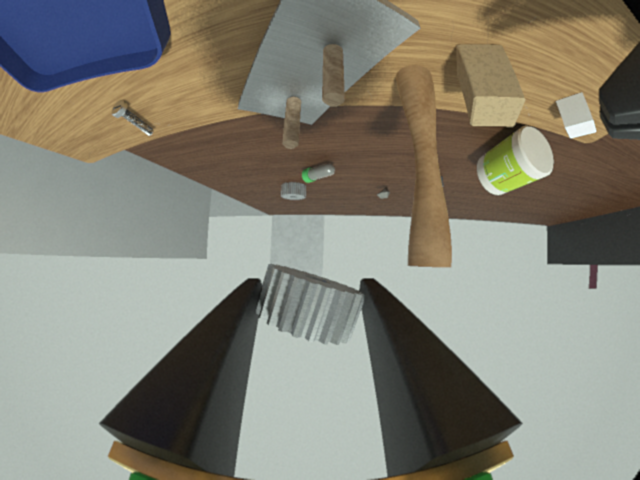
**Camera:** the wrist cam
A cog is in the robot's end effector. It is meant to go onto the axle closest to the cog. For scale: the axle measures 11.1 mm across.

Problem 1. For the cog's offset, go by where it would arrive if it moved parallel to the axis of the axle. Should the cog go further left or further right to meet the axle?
right
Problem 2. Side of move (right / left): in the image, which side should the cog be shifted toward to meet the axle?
Right
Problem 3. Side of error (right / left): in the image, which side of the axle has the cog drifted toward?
Left
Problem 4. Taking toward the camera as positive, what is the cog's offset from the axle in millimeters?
-2.5 mm
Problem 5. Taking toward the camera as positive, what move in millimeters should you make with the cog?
2.5 mm
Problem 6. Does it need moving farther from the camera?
No.
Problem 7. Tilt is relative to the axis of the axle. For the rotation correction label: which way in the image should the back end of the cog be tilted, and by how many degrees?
Right, 15°
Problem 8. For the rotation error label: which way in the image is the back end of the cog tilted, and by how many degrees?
Left, 15°
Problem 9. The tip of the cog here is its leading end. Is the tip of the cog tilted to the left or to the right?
The tip is tilted to the right.
